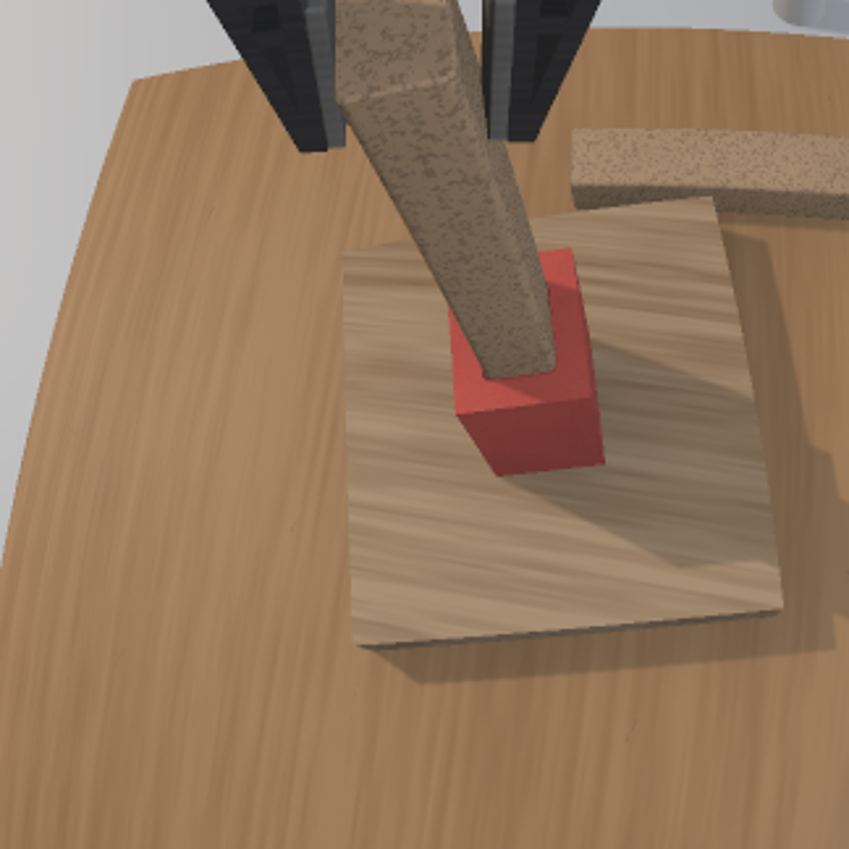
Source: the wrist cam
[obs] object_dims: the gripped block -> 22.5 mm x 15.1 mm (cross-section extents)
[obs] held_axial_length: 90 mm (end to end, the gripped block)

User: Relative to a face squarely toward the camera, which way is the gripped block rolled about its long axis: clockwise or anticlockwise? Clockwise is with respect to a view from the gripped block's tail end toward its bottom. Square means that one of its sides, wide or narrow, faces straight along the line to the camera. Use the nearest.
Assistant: Clockwise

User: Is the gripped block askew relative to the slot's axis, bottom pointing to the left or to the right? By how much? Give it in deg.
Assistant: 0°

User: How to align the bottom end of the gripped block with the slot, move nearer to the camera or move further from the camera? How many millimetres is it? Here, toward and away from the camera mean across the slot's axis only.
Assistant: Further, 0.1 mm

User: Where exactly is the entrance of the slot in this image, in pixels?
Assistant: (515, 327)

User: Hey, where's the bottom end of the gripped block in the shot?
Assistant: (516, 327)

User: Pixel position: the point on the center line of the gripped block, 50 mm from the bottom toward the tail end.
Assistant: (464, 196)

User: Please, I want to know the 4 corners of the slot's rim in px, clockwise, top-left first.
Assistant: (474, 286), (546, 275), (558, 373), (482, 383)

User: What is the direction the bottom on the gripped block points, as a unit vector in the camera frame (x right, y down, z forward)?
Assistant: [0.27, 0.17, 0.95]

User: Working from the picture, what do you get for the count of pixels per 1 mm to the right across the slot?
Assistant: 4.7

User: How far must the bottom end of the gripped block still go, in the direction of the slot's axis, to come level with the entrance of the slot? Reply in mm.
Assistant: 0.2 mm

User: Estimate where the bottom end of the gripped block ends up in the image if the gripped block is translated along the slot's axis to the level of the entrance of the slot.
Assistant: (516, 328)
